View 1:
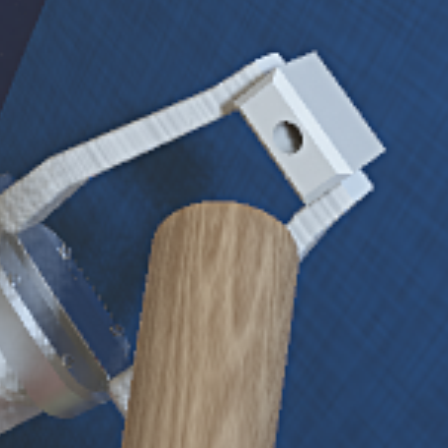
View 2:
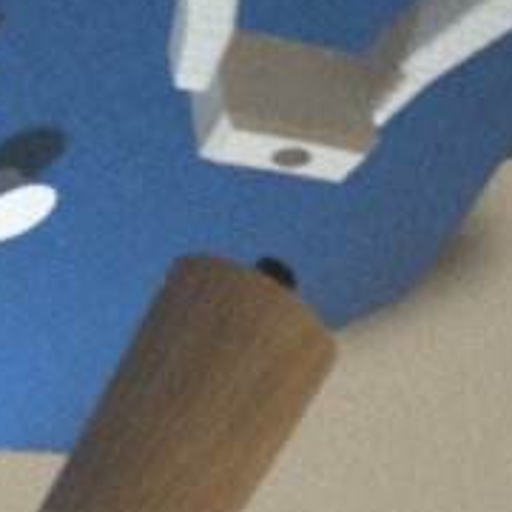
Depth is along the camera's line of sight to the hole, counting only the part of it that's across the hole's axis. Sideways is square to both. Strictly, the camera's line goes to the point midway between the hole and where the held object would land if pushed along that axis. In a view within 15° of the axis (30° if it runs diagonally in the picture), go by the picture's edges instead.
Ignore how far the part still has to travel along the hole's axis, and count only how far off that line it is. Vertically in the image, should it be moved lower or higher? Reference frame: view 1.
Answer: Higher
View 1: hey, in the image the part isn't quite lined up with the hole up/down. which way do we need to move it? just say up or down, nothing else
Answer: up
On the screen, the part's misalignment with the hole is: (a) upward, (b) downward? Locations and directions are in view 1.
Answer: (b) downward
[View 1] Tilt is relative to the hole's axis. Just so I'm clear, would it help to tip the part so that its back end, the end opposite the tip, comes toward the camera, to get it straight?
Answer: No
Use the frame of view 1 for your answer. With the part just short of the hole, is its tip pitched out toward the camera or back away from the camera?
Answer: Back away from the camera
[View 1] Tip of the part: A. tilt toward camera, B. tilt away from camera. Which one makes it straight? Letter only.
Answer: A
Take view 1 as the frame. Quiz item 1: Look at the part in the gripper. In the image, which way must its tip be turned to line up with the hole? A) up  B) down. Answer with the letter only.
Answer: B
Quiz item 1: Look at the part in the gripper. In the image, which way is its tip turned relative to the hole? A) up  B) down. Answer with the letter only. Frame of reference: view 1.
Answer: A
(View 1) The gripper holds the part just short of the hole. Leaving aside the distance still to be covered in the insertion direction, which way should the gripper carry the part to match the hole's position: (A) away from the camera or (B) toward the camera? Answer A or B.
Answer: B
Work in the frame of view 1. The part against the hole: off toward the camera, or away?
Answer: away
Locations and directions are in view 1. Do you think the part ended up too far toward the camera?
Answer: No
